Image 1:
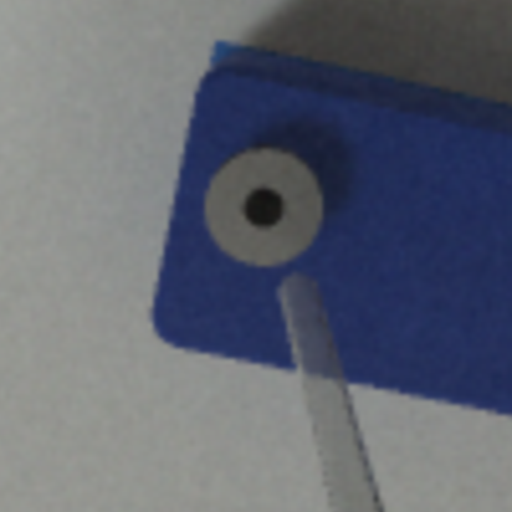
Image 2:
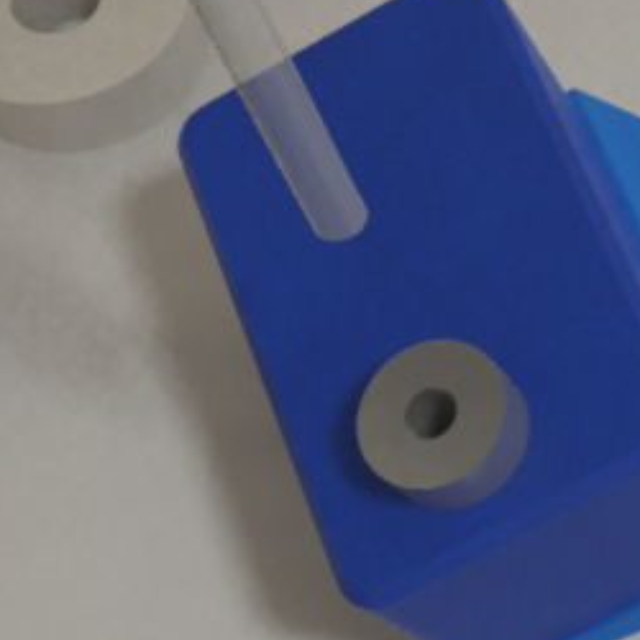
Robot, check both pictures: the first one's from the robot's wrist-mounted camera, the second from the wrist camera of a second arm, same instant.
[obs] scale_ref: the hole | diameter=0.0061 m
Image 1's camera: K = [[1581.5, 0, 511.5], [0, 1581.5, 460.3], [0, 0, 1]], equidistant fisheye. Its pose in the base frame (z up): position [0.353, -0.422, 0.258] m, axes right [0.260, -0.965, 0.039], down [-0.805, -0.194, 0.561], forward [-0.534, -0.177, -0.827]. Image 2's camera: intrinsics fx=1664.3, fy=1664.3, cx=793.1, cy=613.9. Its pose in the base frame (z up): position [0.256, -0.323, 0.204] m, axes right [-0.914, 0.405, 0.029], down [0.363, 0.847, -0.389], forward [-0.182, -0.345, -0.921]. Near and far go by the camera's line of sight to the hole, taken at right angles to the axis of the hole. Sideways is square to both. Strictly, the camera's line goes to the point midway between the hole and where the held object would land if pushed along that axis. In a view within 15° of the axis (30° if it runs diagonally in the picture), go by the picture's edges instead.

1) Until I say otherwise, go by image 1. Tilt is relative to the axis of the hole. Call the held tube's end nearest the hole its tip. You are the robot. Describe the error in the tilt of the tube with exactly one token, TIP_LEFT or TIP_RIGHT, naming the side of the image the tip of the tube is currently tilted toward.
TIP_LEFT

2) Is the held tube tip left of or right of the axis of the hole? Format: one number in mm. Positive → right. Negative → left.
+5.5

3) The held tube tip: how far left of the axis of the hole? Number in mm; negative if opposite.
-5.5

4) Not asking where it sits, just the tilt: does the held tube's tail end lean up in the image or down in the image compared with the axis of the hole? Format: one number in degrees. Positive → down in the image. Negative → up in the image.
+13

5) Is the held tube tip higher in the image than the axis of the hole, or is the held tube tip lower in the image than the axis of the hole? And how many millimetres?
7.4 mm lower

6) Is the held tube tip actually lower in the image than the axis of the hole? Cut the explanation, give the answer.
yes
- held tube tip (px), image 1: (298, 291)
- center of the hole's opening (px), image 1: (263, 207)
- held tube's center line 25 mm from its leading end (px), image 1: (321, 377)
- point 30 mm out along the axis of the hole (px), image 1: (254, 243)
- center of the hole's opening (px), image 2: (430, 413)
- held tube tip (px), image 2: (340, 220)
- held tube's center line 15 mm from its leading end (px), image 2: (278, 101)
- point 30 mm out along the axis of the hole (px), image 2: (289, 288)
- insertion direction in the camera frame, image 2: [0.23, 0.27, 0.93]
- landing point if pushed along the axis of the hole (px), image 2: (455, 336)
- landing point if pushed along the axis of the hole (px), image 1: (302, 255)

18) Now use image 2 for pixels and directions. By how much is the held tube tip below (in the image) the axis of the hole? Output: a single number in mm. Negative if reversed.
-8.0
